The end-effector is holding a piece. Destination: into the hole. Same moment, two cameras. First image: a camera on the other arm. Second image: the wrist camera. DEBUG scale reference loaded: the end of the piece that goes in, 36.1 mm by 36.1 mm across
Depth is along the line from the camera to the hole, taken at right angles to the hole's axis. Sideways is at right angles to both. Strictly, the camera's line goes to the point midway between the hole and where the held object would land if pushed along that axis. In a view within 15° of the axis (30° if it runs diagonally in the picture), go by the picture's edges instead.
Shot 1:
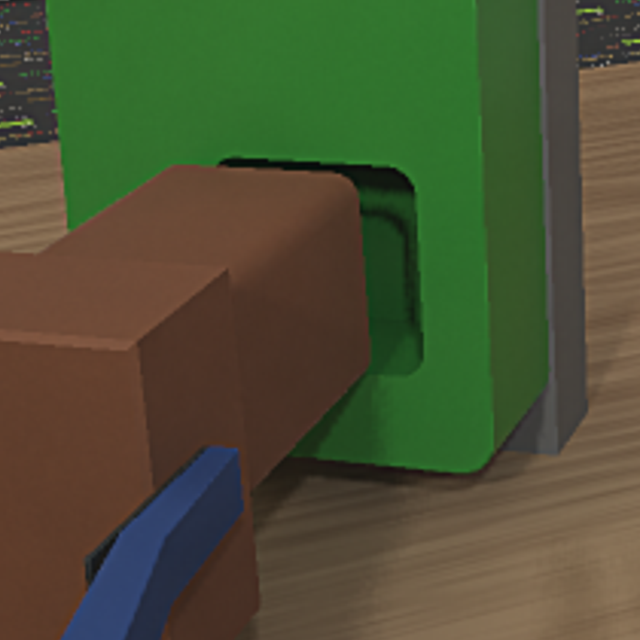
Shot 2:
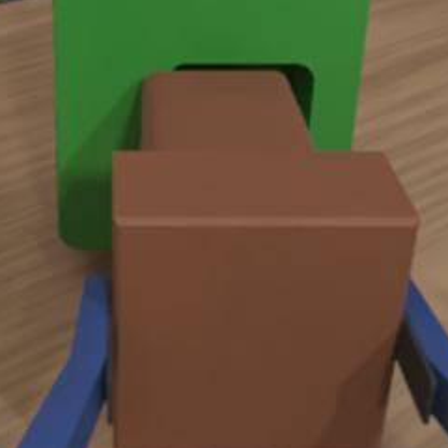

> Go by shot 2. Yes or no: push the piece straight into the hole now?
No. Shift the piece 6.5 mm to the right and 2.7 mm away from the viewer. Then guide it straight in.
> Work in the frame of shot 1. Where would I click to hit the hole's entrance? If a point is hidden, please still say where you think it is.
(316, 267)
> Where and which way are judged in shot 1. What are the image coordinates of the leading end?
(267, 268)
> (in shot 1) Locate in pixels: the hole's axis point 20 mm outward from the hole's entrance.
(266, 308)
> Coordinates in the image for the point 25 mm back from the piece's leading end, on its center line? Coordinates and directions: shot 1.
(200, 324)
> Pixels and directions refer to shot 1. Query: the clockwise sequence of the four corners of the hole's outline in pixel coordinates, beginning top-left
(208, 155), (414, 167), (425, 379), (224, 361)
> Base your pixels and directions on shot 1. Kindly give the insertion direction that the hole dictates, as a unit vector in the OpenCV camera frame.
[0.29, -0.26, 0.92]
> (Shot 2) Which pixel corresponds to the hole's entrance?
(237, 132)
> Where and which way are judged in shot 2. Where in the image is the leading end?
(212, 135)
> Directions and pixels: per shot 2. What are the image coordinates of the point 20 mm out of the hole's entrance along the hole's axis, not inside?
(246, 164)
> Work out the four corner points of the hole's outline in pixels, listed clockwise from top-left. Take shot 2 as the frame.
(167, 63), (316, 63), (302, 196), (163, 195)
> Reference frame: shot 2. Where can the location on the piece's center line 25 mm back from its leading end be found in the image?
(221, 180)
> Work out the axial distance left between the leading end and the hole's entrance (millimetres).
4.3
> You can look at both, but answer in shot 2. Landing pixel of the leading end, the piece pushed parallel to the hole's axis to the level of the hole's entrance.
(210, 129)
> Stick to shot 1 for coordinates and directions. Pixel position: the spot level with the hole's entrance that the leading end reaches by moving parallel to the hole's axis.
(278, 260)
